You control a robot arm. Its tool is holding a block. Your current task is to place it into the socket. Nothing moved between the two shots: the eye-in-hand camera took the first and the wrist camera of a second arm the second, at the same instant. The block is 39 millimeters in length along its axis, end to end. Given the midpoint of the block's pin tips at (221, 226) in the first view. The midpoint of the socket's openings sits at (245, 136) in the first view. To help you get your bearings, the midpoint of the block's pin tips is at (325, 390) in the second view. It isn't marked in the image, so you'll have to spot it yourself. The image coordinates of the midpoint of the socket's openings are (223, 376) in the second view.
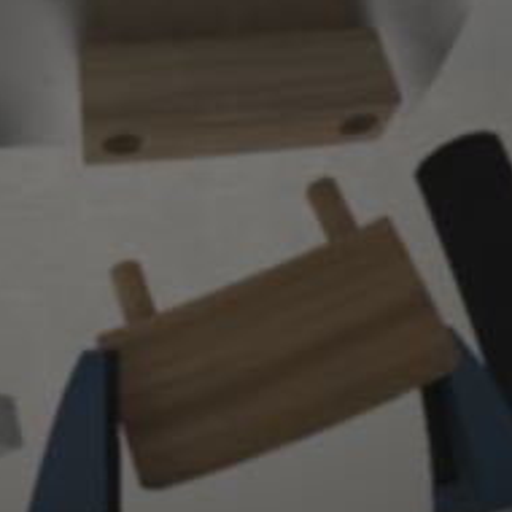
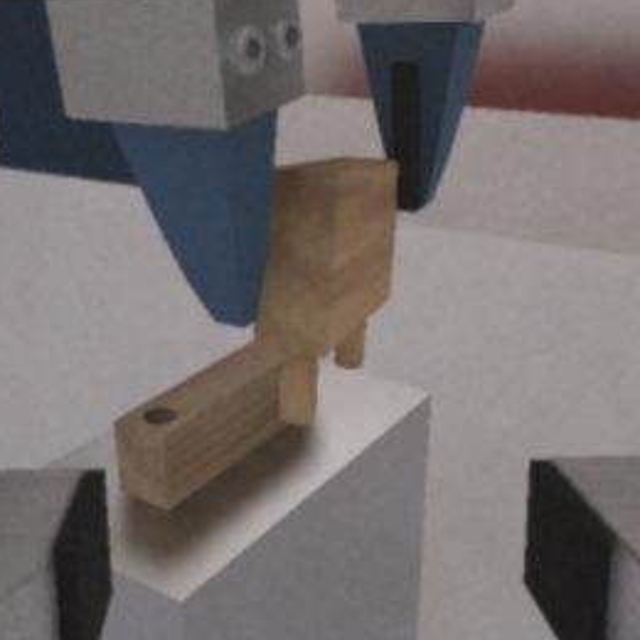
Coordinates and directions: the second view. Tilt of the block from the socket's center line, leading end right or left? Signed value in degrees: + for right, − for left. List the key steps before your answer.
Leading end at (325, 390)
30 mm back along its center line: (337, 220)
If it were straight, that would be at (326, 227)
The difference has a component of 12.4 px right
At about 6.01 px/mm, that's 12.4 / 6.01 = 2.1 mm
Its back end leans asin(2.1 / 30) = 4° that way, so its leading end points left
Answer: -4

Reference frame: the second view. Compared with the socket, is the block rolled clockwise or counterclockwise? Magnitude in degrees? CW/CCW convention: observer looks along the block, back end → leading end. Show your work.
Across its leading end, its midline runs from (310, 388) to (340, 392)
Matched to the socket, that would run from (312, 386) to (338, 393)
So it's rolled about 18° counterclockwise
Answer: counterclockwise, 18°

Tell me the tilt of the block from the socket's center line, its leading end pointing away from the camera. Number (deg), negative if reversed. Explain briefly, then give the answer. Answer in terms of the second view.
If it were straight, the block would be seen about 63° from end-on
It's seen about 74° from end-on
Its back end leans 74 - 63 = 11° farther from the camera, so its leading end points closer to the camera
Answer: -11

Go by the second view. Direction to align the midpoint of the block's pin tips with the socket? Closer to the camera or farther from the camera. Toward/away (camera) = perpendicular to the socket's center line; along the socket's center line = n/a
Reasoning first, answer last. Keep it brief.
The second view: leading end at (325, 390), socket at (223, 376)
The first view: leading end at (221, 226), socket at (245, 136)
Let g be the gap along the axis, d the offset away from the second view's camera, and s the offset to the right in the second view
s ≈ 18.7 mm
In the second view it looks -3.0 mm out along the axis: 0.9 g + 0.44 d - 0.02 s = -3.0
In the first view it looks -7.1 mm across the axis (right is positive): 0.94 d + 0.34 s = -7.1
Solving: g = 4.1 mm, d = -14.3 mm
Answer: farther

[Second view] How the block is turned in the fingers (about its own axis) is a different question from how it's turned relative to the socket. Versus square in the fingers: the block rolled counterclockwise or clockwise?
counterclockwise
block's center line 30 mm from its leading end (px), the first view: (284, 382)
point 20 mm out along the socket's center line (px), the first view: (269, 258)
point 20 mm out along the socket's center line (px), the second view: (219, 279)
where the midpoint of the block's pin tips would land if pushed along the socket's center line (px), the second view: (325, 411)
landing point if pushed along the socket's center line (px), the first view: (218, 205)

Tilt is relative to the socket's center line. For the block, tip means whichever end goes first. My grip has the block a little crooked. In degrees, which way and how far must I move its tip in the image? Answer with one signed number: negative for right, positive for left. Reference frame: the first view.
-11°
